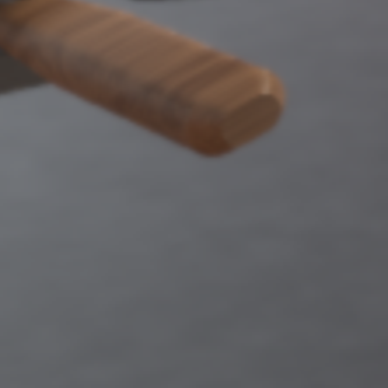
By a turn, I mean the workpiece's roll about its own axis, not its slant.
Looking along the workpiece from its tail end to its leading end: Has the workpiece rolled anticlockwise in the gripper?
no

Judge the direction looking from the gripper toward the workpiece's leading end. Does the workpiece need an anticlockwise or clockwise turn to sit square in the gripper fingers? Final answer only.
anticlockwise

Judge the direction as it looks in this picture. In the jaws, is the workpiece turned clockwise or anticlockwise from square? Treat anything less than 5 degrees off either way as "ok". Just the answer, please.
anticlockwise

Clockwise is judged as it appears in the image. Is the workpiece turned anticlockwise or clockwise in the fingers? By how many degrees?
anticlockwise, 18 degrees
